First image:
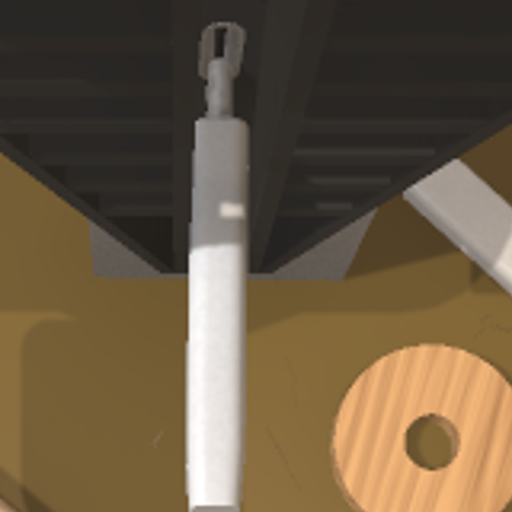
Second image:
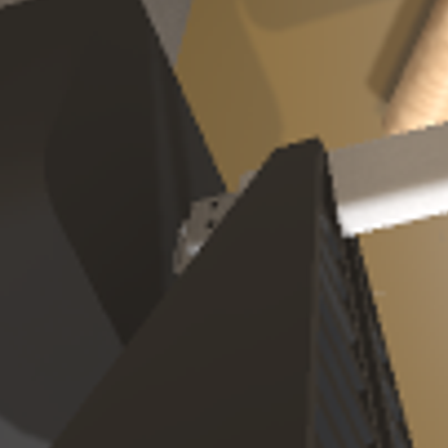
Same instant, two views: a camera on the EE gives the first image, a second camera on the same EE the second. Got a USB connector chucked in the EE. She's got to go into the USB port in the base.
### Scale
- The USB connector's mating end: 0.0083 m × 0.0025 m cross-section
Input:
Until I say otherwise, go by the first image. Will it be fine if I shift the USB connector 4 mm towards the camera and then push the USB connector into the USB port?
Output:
No. Tilt the USB connector's rear end 2° away from the camera, pivoting on its leading end. Roll it 2° clockwise, as seen from its rear end. Then make that move, and push it straight in.

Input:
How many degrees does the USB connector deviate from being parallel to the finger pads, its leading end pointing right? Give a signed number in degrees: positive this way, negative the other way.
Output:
+1
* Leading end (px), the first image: (219, 81)
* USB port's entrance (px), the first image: (221, 53)
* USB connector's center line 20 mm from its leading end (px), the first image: (217, 269)
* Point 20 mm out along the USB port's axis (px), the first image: (221, 252)
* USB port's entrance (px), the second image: (184, 253)
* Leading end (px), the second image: (191, 228)
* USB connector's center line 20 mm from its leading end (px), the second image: (343, 190)
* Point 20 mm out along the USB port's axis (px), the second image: (340, 209)
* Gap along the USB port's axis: 0 mm
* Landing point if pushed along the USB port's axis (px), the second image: (189, 229)
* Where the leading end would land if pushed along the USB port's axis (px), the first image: (219, 78)

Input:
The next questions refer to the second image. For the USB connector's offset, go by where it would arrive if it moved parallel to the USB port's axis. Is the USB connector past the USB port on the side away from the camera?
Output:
Yes

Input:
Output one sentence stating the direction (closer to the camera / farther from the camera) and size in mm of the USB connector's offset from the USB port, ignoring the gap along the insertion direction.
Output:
The USB connector is 4 mm farther from the camera.
